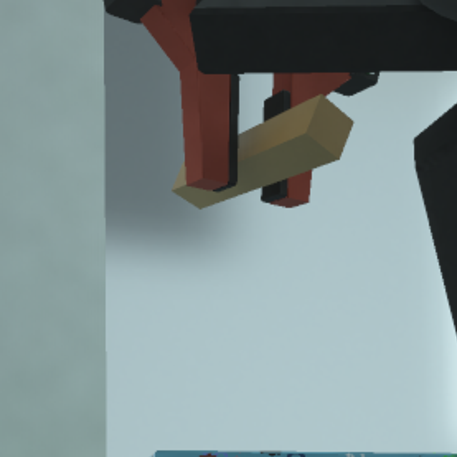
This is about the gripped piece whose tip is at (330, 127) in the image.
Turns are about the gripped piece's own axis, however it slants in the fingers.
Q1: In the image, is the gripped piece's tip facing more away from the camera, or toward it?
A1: toward

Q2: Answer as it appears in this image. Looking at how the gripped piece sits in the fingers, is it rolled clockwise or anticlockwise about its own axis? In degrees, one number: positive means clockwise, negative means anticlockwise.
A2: +22

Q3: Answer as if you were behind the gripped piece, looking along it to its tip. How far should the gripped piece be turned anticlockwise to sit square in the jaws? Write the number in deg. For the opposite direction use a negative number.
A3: -22
